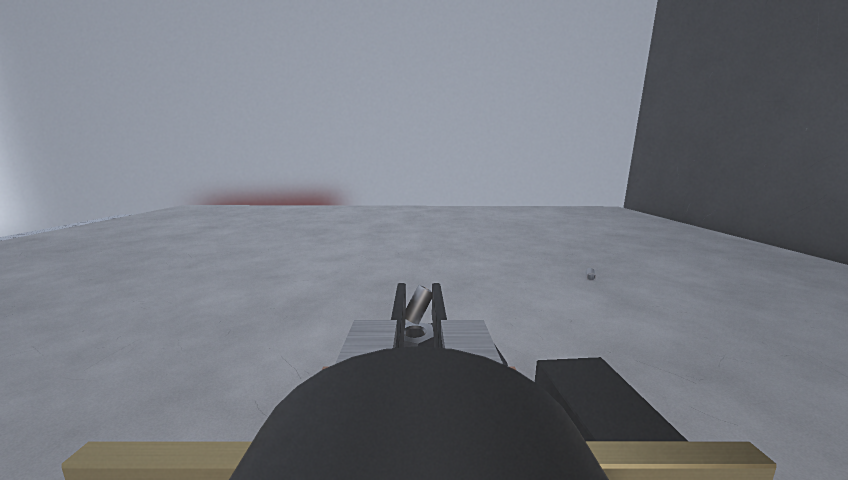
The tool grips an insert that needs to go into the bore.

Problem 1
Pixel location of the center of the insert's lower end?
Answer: (410, 319)
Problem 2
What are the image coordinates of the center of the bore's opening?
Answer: (414, 331)
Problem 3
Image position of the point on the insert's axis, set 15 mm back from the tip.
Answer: (425, 291)
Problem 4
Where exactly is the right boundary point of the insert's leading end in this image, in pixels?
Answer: (418, 324)
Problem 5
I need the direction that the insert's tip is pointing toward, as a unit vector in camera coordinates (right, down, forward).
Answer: [-0.46, 0.88, -0.04]
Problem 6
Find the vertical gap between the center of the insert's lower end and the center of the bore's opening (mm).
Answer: 5.4 mm
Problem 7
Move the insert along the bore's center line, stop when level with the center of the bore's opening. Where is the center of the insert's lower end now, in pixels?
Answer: (410, 330)
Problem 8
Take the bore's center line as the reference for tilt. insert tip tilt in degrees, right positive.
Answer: -28.1
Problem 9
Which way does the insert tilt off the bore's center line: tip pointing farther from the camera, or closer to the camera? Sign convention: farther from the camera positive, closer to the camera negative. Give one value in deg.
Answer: -16.8
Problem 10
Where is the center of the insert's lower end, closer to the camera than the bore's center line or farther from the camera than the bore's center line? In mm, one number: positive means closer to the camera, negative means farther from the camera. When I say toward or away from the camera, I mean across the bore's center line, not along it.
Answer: -0.9
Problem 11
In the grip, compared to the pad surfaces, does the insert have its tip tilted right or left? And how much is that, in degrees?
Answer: Left, 27.7°
